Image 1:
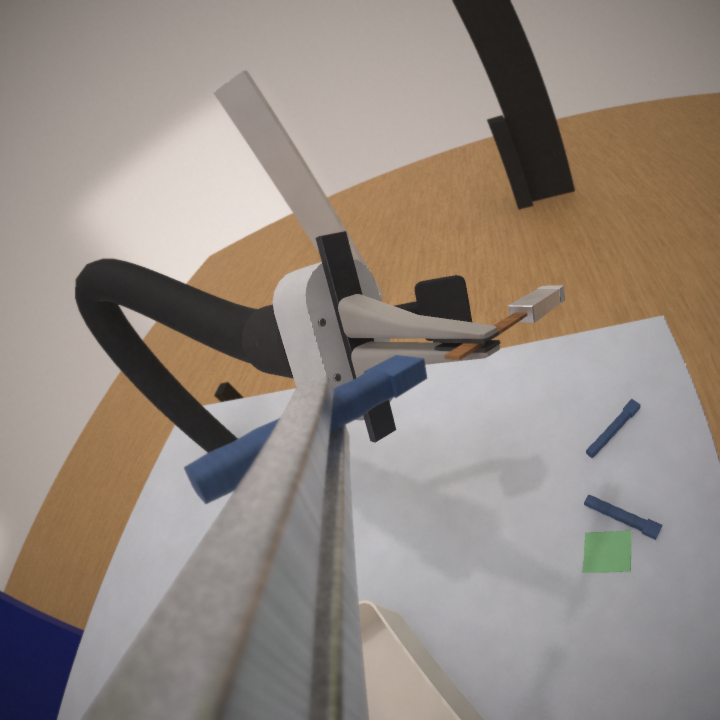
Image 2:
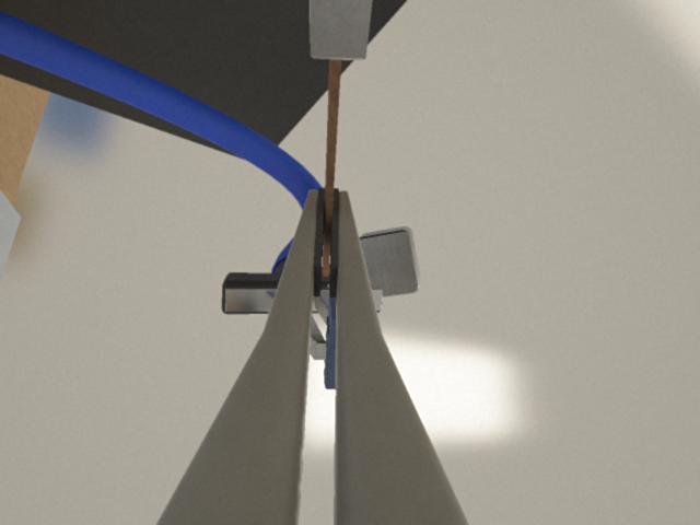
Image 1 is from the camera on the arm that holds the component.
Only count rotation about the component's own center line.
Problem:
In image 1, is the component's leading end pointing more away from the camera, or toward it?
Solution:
away
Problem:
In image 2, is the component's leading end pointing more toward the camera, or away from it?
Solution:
toward
